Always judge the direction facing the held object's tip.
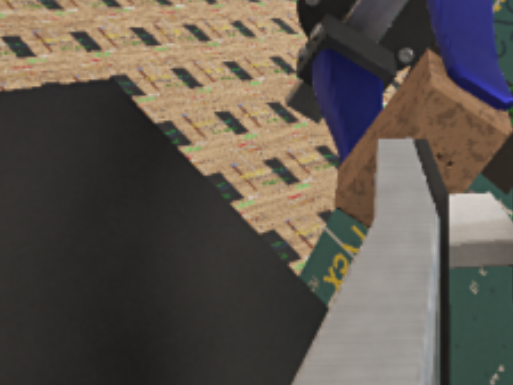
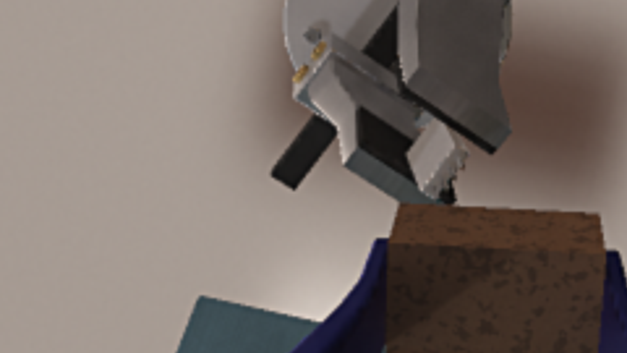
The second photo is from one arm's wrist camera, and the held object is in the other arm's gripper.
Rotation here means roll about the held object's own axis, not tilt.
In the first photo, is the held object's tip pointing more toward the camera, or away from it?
away
